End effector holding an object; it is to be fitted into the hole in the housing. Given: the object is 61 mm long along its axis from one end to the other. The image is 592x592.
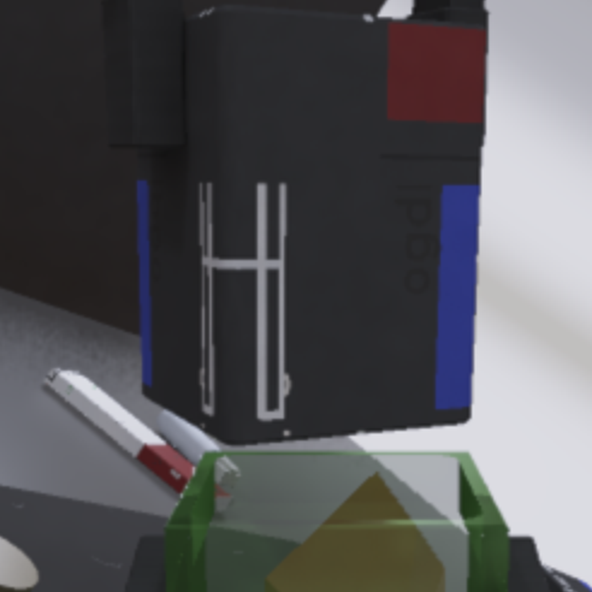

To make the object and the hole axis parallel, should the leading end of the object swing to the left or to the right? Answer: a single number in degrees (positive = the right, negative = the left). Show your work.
Leading end at x=300, y=409
50 mm back along its center line: x=302, y=101
If it were straight, that would be at x=298, y=102
The difference has a component of 4.3 px to the right
At about 6.27 px/mm, that's 4.3 / 6.27 = 0.7 mm
Its back end leans asin(0.7 / 50) = 1° that way, so its leading end points to the left
Final answer: 1

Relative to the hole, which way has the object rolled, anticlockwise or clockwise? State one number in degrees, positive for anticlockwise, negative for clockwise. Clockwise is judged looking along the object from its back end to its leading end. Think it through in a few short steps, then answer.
Across its leading end, its midline runs from x=182, y=419 to x=407, y=400
Matched to the hole, that would run from x=176, y=408 to x=423, y=411
So it's rolled about 26° anticlockwise
Final answer: 26

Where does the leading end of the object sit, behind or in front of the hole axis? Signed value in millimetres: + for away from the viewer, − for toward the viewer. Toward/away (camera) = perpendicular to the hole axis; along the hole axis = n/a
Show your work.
Leading end at x=300, y=409, hole at x=336, y=483
Gap along the axis ≈ 15.0 mm
Pushed straight in, it lands at x=300, y=496
Its miss has a component of 12.2 px toward the viewer
Scale that way ≈ 1.42 px/mm
Offset = 12.2 / 1.42 = 8.6 mm
Final answer: -8.6

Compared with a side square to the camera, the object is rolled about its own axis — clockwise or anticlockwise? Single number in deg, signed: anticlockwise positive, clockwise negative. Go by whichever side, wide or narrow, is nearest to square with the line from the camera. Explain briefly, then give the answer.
Across its leading end, its midline runs from x=182, y=419 to x=407, y=400
Square to the camera, that would run from x=176, y=408 to x=423, y=410
So it's rolled about 25° anticlockwise
Final answer: 25

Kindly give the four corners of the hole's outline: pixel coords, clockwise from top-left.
x=217, y=454, x=456, y=454, x=486, y=520, x=187, y=520

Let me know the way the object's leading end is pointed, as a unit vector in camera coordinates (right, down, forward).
[-0.01, 0.98, 0.22]
